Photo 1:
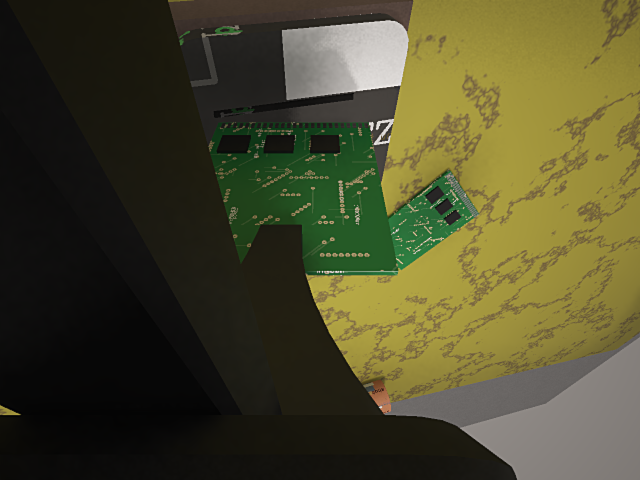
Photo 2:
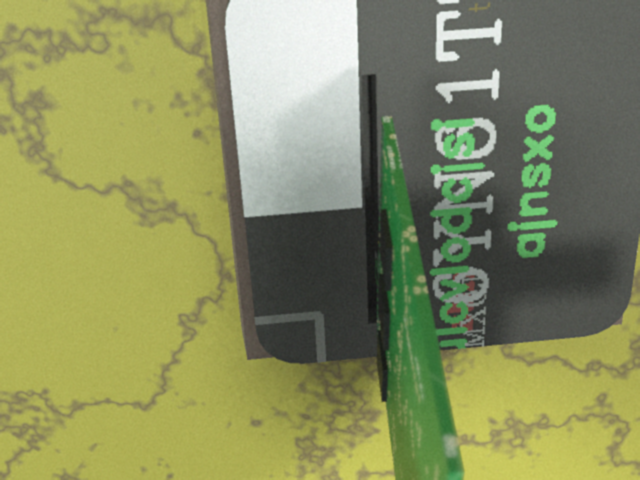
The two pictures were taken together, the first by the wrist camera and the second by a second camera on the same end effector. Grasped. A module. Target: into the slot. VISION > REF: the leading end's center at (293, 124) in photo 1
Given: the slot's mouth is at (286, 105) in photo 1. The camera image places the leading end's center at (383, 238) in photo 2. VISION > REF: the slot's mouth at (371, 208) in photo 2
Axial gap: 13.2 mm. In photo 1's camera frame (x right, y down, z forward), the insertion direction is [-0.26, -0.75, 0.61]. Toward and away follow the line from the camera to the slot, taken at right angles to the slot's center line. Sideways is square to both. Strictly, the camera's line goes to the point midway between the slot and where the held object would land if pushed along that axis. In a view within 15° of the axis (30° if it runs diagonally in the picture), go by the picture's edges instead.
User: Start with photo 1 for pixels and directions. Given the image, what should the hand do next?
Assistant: Tilt the module's back end 13.6° right and 8.0° away from the camera, pivoting on its leading end. Then push it straight in.
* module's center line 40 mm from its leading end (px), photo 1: (285, 200)
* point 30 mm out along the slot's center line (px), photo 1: (305, 153)
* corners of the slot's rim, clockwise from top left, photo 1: (212, 111), (353, 92), (353, 99), (214, 118)
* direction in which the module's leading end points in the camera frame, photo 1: [0.00, -0.73, 0.68]
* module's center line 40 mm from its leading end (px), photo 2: (412, 426)
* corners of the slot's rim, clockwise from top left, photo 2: (361, 74), (376, 73), (380, 322), (368, 323)
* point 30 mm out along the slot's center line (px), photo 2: (400, 283)
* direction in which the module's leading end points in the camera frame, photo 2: [-0.04, -0.66, 0.75]
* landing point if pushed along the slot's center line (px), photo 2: (371, 208)
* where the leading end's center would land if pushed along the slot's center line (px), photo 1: (285, 105)
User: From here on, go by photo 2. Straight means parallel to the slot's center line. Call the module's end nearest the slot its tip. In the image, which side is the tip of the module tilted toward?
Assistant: Right
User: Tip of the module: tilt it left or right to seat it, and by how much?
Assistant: Left by 8.0°
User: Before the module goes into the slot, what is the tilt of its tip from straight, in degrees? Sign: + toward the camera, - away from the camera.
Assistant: +13.7°
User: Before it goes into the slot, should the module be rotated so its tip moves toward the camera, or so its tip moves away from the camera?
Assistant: It should be rotated so its tip moves away from the camera.
